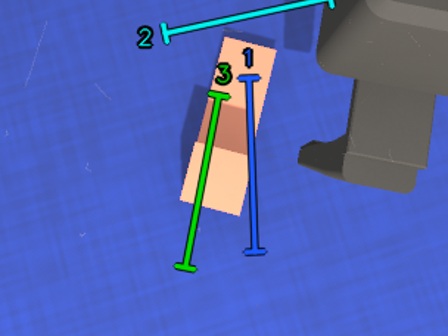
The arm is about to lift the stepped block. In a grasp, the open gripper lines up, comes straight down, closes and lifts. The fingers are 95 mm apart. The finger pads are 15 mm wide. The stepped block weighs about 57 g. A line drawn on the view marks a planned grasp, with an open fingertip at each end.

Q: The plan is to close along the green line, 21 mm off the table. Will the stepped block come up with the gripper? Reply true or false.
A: true
